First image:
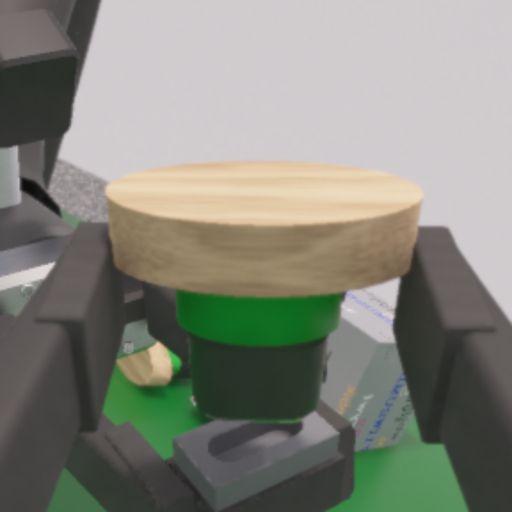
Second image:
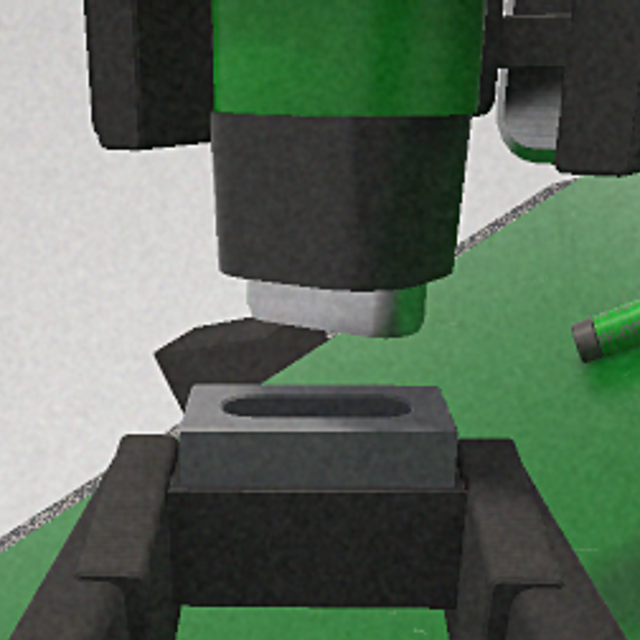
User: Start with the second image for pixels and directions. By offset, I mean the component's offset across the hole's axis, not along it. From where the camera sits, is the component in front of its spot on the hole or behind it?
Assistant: behind
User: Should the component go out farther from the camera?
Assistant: No
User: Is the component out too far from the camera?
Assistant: Yes
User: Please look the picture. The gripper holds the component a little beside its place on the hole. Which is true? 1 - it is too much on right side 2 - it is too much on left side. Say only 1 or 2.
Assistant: 1
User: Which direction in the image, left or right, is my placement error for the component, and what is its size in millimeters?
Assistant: Right, 1.9 mm
